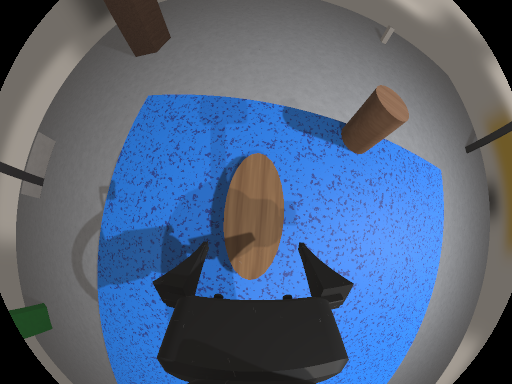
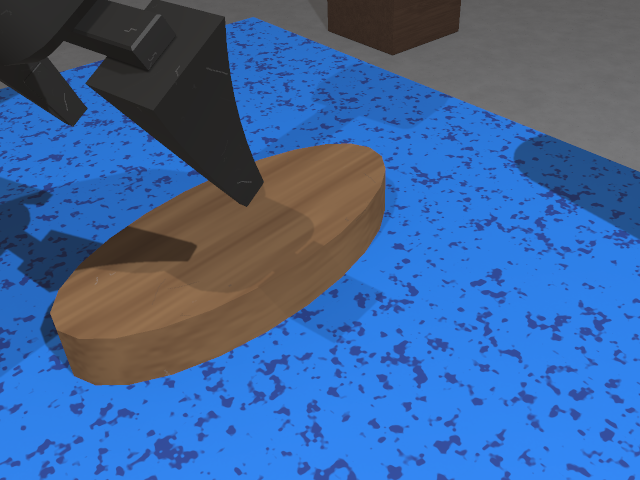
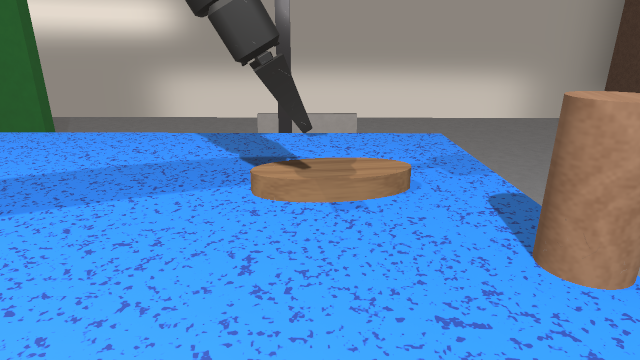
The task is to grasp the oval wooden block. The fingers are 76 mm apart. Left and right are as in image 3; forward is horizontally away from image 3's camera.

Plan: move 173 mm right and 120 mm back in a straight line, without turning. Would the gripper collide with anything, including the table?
Yes
